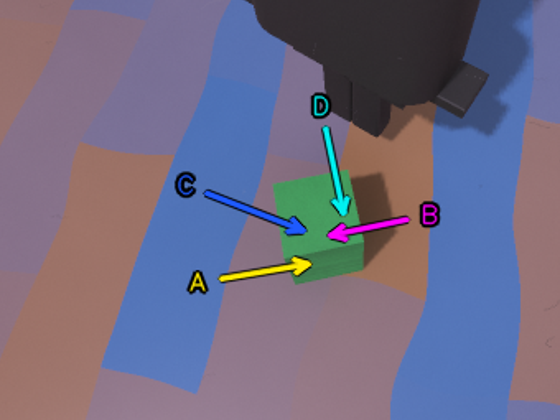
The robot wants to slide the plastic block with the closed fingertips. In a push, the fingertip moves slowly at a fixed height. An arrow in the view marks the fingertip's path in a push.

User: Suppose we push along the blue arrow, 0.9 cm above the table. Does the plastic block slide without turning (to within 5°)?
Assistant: No
